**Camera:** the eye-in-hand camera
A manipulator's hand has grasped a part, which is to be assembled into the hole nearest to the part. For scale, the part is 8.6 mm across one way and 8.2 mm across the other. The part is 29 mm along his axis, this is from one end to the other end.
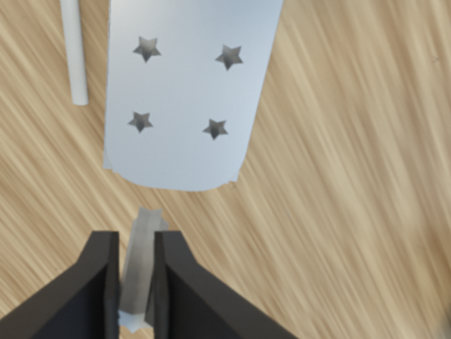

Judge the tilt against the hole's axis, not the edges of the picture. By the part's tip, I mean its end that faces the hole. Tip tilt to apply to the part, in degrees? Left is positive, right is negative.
+4°

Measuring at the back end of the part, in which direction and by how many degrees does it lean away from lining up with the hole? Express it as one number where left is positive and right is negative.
+4°

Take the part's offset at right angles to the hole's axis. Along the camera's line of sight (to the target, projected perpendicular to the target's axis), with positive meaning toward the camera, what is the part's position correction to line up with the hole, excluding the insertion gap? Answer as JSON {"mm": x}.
{"mm": -1.1}

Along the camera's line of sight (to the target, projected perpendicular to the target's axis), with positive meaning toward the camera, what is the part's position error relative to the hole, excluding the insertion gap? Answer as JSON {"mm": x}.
{"mm": 1.1}

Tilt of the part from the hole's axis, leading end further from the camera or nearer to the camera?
nearer

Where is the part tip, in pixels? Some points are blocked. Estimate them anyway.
(151, 217)

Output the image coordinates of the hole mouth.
(147, 49)

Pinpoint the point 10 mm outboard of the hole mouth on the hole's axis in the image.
(145, 62)

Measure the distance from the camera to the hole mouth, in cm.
20.9 cm

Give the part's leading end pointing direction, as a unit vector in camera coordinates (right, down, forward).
[0.15, -0.74, 0.65]

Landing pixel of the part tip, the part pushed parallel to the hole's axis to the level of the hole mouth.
(163, 47)

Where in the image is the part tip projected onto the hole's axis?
(126, 218)

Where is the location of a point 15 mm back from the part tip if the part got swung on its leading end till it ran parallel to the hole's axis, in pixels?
(147, 263)
